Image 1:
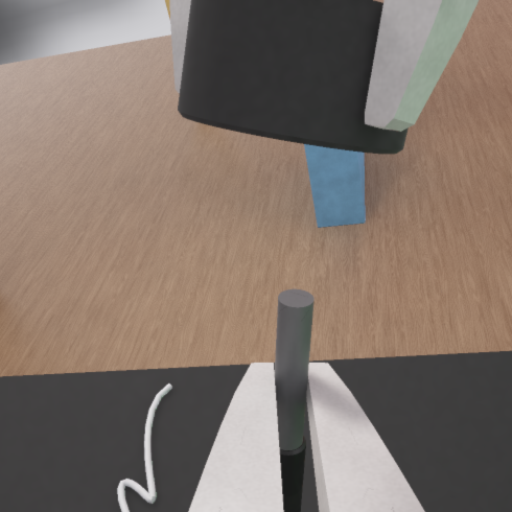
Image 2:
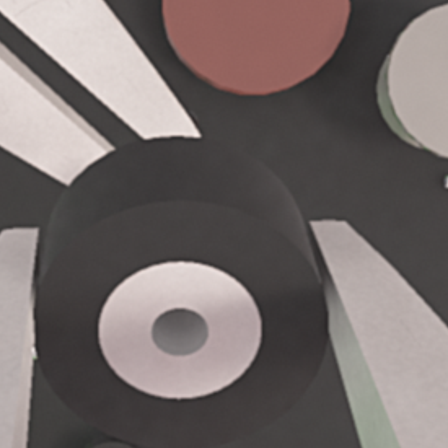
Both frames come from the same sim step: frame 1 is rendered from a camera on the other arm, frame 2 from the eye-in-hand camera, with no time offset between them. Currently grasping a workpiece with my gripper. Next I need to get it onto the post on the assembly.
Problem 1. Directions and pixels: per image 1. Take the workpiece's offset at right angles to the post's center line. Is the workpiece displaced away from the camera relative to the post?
No
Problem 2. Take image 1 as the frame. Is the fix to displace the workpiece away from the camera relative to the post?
Yes
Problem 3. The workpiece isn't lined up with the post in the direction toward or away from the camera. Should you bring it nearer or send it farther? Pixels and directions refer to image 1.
Farther
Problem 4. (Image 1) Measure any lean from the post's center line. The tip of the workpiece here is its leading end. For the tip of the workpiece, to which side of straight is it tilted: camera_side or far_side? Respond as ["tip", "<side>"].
["tip", "camera_side"]
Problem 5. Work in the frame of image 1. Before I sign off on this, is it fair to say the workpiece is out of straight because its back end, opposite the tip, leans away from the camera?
Yes
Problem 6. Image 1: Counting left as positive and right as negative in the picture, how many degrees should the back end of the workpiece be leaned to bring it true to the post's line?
7.2°
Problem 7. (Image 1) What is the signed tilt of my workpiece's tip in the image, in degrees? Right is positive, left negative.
-7.2°
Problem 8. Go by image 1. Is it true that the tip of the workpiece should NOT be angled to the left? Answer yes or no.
yes
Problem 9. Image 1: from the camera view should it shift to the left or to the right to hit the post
to the right
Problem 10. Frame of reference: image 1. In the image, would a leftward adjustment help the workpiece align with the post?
No
